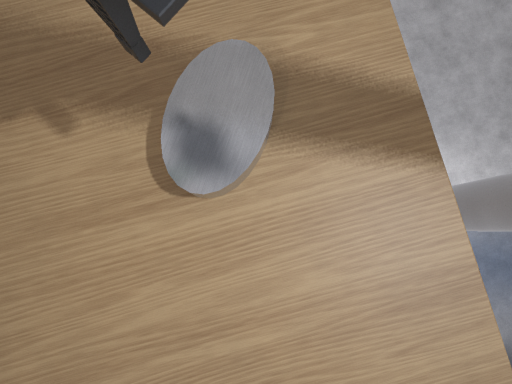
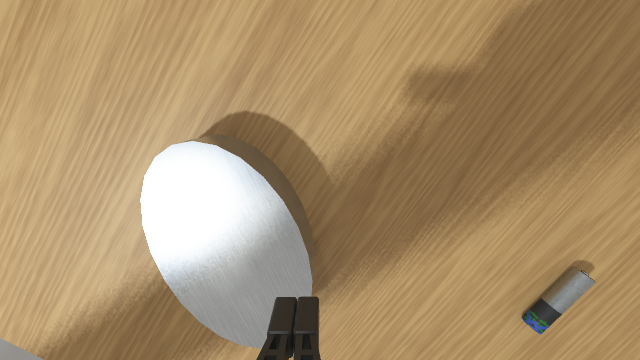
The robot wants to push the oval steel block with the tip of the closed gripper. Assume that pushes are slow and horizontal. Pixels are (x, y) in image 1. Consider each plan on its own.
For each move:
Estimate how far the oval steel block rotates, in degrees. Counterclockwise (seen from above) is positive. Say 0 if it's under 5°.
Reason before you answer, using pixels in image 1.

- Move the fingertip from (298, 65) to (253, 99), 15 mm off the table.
Center of mass: (220, 122)
Looking along the push, its line passes 1 mm left of the center of mass.
That leaves almost no lever to turn it.
Answer: 0

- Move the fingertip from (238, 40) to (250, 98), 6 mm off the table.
Center of mass: (220, 122)
Looking along the push, its line passes 30 mm left of the center of mass.
Pushing on the left turns it clockwise.
Answer: -20

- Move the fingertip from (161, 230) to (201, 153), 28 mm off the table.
Center of mass: (220, 122)
The line of the push goes through the center of mass.
That leaves almost no lever to turn it.
Answer: 0

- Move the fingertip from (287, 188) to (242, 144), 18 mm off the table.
Center of mass: (220, 122)
The line of the push goes through the center of mass.
That leaves almost no lever to turn it.
Answer: 0

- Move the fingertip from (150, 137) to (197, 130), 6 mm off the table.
Center of mass: (220, 122)
The line of the push goes through the center of mass.
That leaves almost no lever to turn it.
Answer: 0

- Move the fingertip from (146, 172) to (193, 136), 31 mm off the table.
Center of mass: (220, 122)
The line of the push goes through the center of mass.
That leaves almost no lever to turn it.
Answer: 0

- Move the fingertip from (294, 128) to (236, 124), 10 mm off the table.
Center of mass: (220, 122)
Looking along the push, its line passes 1 mm right of the center of mass.
That leaves almost no lever to turn it.
Answer: 0
